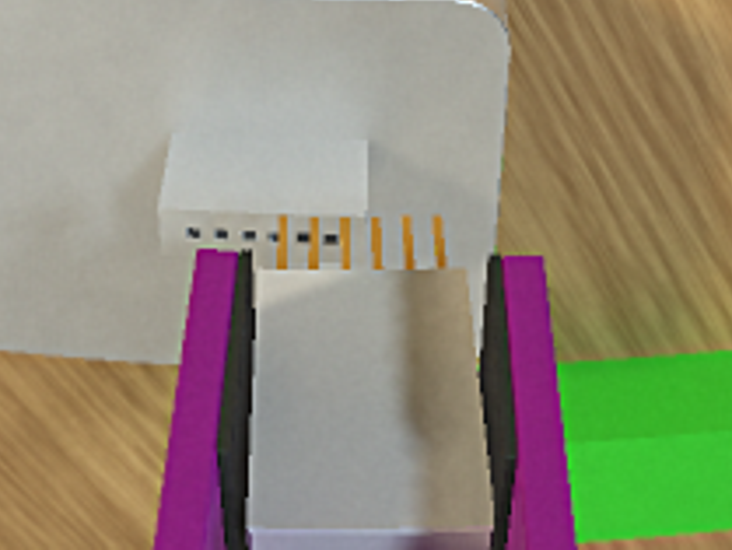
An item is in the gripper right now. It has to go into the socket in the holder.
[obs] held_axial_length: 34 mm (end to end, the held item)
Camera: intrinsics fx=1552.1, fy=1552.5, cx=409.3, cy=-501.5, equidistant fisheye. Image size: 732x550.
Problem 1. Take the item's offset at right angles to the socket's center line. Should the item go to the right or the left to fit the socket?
It should go to the left.
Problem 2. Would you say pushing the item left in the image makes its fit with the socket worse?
No
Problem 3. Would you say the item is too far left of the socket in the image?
No
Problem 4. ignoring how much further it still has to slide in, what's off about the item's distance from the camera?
it's too close
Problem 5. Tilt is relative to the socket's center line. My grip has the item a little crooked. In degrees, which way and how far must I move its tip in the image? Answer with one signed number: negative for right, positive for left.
-2°
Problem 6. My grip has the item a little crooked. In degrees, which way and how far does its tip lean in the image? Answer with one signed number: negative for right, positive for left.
2°
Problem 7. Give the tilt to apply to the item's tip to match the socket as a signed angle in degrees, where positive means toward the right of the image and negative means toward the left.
+2°
